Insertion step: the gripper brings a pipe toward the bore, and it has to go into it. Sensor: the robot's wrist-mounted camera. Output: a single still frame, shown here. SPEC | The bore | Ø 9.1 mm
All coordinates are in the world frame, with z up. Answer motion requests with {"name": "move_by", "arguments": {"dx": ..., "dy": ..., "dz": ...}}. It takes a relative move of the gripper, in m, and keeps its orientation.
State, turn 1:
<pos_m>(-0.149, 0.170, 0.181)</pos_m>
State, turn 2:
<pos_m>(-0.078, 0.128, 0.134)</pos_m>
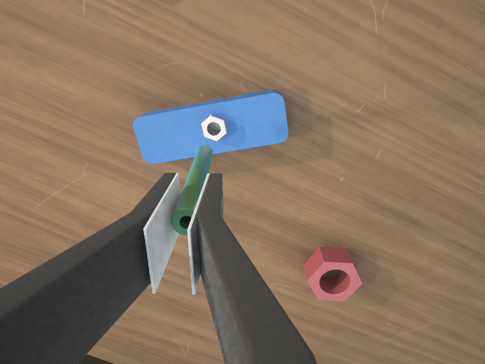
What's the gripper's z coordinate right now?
0.134
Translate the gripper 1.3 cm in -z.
{"name": "move_by", "arguments": {"dx": 0.000, "dy": 0.000, "dz": -0.013}}
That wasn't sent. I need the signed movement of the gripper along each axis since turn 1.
(0.071, -0.042, -0.047)
